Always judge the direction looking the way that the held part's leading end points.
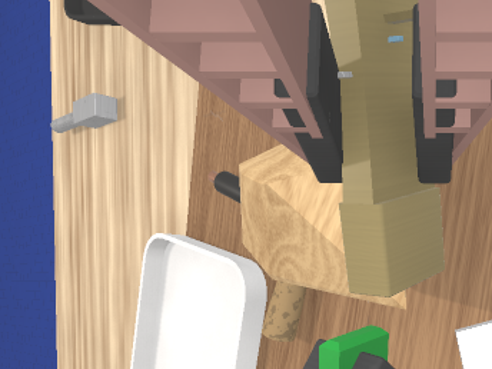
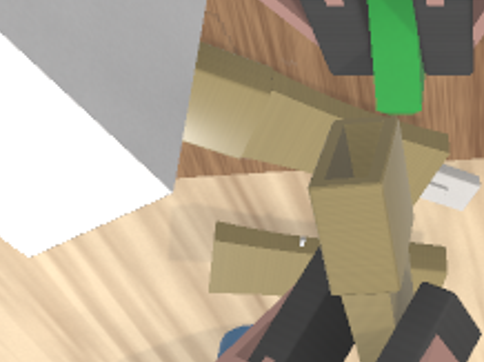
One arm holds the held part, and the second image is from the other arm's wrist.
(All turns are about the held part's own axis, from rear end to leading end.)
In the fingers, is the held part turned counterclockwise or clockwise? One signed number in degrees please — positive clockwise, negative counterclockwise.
31
